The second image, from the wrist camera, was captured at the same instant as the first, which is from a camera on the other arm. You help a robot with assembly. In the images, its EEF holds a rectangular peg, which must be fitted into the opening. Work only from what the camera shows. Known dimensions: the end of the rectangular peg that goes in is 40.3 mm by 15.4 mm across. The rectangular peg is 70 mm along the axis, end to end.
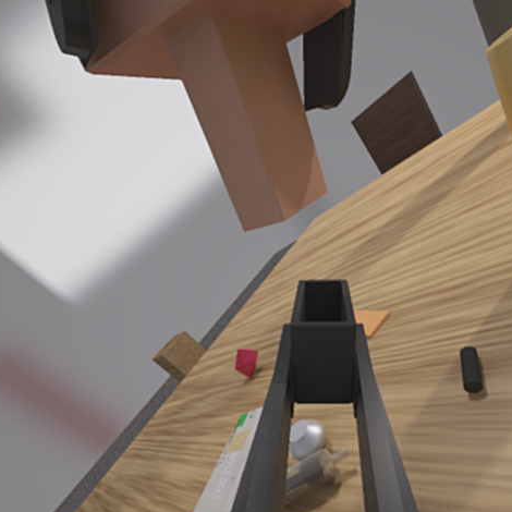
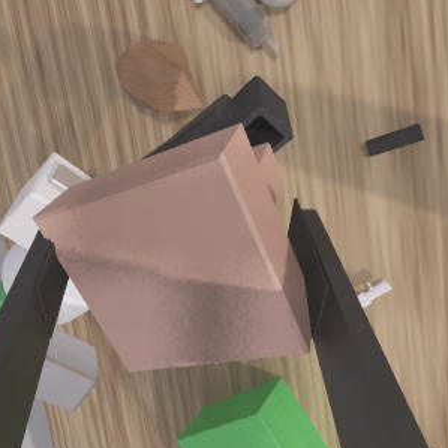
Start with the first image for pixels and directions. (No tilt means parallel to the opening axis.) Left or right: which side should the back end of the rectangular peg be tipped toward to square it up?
Right

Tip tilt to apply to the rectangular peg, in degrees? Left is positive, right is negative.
+17°

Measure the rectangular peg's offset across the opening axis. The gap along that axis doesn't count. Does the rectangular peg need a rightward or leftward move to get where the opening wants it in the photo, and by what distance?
Rightward, 11.2 mm

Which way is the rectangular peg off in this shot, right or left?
It's off to the left.

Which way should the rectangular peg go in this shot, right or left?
It should go right.

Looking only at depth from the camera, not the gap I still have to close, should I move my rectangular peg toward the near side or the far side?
Toward the near side.

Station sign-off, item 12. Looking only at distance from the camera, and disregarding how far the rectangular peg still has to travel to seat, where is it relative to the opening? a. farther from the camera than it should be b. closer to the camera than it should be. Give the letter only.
a
